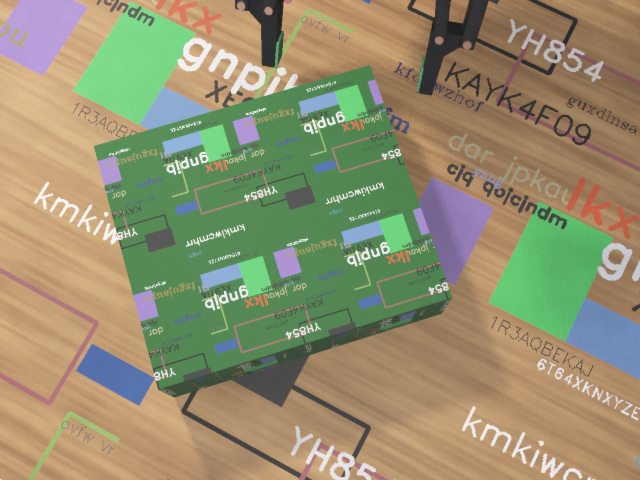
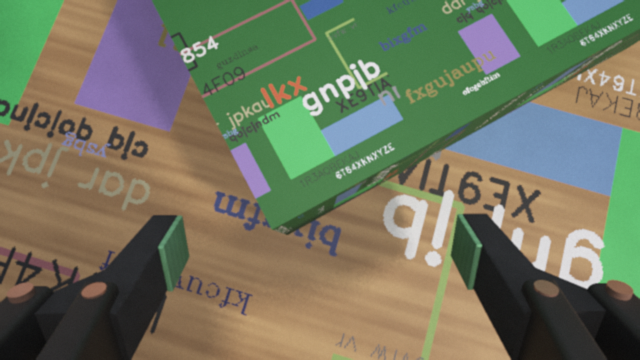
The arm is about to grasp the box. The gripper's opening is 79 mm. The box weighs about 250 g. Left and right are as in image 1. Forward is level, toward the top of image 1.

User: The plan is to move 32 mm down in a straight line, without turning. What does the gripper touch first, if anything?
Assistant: The table
